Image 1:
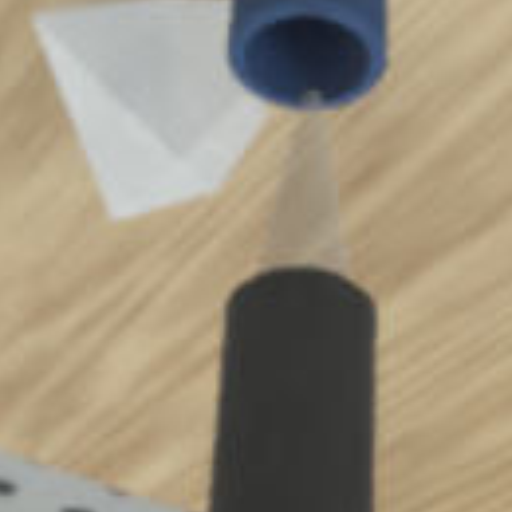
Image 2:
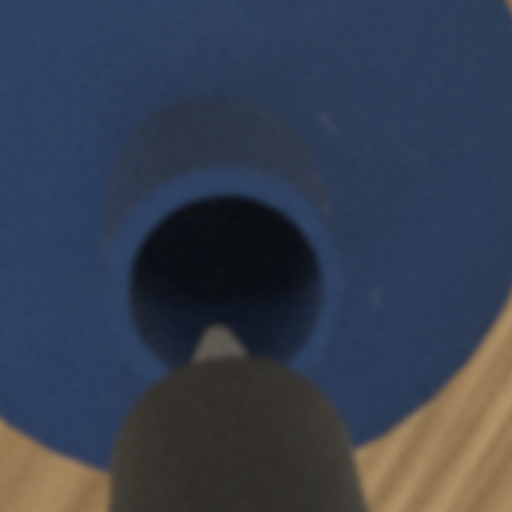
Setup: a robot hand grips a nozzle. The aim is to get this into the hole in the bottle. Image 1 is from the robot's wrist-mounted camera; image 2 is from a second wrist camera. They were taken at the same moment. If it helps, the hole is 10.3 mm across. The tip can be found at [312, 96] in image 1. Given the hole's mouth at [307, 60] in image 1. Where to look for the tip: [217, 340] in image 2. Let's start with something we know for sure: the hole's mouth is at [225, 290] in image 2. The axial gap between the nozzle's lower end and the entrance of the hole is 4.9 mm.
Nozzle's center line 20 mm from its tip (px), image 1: [301, 313]
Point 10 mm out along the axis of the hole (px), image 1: [301, 156]
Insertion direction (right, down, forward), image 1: [0.05, -0.79, 0.61]
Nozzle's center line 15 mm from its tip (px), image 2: [228, 437]
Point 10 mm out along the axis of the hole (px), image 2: [232, 345]
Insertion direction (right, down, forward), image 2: [-0.05, -0.11, 0.99]
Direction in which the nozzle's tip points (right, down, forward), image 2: [-0.05, -0.11, 0.99]
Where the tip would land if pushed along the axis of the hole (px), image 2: [215, 313]
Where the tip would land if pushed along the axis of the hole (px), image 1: [314, 50]

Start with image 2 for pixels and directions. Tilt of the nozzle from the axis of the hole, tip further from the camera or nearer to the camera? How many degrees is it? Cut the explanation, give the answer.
0°

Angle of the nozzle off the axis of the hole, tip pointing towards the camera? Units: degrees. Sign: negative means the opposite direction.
0

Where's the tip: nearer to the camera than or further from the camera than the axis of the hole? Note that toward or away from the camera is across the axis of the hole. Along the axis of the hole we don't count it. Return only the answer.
Further

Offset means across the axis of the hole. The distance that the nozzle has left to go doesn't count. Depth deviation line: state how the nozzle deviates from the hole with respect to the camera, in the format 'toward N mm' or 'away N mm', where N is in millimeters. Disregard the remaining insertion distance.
away 1.2 mm

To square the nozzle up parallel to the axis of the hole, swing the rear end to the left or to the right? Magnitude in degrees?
0°
